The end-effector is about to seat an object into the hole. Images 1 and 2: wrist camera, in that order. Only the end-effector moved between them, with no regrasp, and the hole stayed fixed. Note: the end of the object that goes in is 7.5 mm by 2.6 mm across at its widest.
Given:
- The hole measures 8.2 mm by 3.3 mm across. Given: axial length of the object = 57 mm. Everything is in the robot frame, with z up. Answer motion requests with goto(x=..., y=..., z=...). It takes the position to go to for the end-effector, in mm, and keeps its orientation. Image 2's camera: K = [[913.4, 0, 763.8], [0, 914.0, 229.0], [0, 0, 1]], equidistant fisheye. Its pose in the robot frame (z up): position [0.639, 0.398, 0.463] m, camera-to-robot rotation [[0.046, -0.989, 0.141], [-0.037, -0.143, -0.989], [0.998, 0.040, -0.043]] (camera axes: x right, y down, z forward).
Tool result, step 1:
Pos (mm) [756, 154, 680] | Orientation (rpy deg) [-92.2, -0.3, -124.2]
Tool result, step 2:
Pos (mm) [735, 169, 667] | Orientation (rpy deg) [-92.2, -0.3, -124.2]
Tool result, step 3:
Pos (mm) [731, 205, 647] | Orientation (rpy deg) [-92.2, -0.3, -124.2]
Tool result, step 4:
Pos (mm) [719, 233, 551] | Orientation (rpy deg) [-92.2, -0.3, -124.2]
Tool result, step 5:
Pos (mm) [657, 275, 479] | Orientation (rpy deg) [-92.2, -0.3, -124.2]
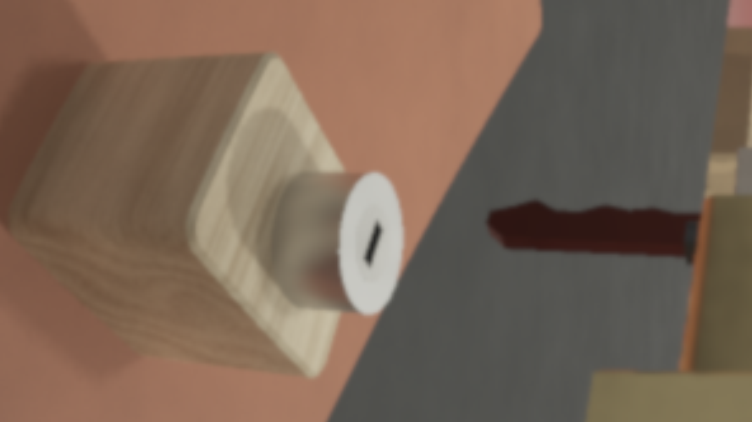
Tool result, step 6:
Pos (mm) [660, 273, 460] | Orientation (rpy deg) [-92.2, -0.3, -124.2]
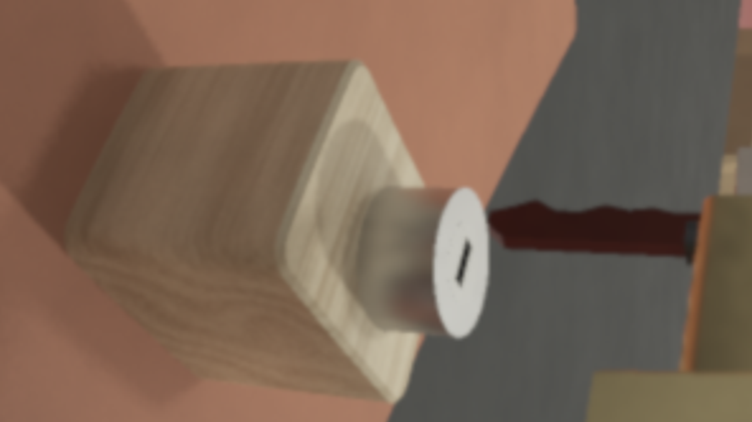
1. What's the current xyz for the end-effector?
[660, 273, 460]
